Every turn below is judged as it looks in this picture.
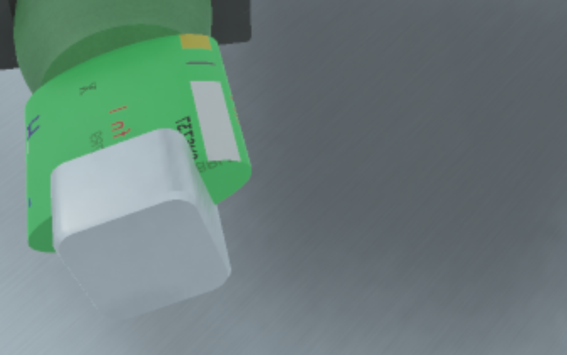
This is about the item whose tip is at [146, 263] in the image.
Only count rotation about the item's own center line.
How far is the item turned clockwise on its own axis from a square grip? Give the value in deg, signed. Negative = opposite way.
-16

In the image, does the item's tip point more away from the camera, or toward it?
toward

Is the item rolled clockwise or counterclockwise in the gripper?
counterclockwise
